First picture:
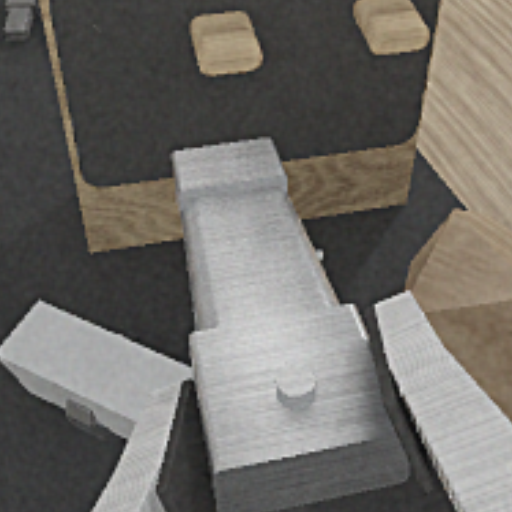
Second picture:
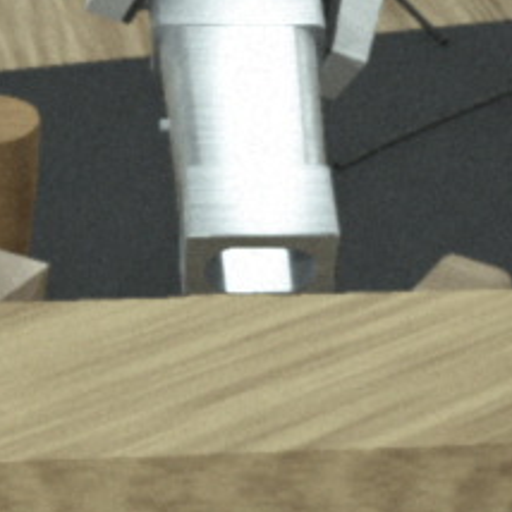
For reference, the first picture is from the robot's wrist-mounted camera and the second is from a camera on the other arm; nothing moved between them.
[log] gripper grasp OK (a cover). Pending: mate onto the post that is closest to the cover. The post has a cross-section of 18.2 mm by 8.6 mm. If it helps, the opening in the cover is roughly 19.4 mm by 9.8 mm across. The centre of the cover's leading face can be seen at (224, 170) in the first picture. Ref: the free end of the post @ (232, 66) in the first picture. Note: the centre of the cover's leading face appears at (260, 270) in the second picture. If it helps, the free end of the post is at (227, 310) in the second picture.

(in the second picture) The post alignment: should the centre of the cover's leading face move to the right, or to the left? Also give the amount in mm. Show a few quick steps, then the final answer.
Leading end at (260, 270), post at (227, 310)
Gap along the axis ≈ 29.2 mm
Pushed straight on, it lands at (275, 368)
Its miss has a component of 40.0 px to the right
Scale that way ≈ 6.32 px/mm
Offset = 40.0 / 6.32 = 6.3 mm
Final answer: 6.3 mm left
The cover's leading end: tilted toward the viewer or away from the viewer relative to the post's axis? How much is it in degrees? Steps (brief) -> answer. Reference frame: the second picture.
Leading end at (260, 270)
50 mm back along its center line: (242, 92)
If it were straight, that would be at (239, 133)
The difference has a component of 42.0 px toward the viewer
At about 4.59 px/mm, that's 42.0 / 4.59 = 9.2 mm
Its tail end leans asin(9.2 / 50) = 11° that way, so its leading end points away from the viewer
Final answer: 11° away
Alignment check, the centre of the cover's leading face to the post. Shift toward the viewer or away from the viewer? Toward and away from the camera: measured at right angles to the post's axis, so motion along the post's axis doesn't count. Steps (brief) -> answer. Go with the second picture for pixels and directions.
The second picture: leading end at (260, 270), post at (227, 310)
The first picture: leading end at (224, 170), post at (232, 66)
Let g be the gap along the axis, d the offset away from the second picture's camera, and s the offset to the right in the second picture
s ≈ 6.3 mm
In the second picture it looks 6.1 mm out along the axis: 0.56 g - 0.83 d + 0.02 s = 6.1
In the first picture it looks 25.7 mm out along the axis: 0.63 g + 0.73 d - 0.27 s = 25.7
Solving: g = 29.1 mm, d = 12.4 mm
Final answer: toward
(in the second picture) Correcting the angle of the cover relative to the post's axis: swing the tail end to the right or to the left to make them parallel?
left
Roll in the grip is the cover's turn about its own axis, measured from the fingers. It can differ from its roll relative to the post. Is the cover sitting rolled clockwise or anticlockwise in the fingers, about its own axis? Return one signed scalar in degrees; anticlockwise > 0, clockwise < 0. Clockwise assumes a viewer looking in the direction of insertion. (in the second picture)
-21
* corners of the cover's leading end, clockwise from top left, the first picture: (170, 151), (271, 136), (274, 189), (177, 204)
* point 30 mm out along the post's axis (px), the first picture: (253, 136)
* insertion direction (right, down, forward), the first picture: [-0.21, -0.65, 0.73]
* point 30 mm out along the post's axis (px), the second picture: (215, 212)
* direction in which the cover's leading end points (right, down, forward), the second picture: [0.09, 0.71, -0.70]
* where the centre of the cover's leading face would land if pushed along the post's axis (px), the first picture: (206, 100)
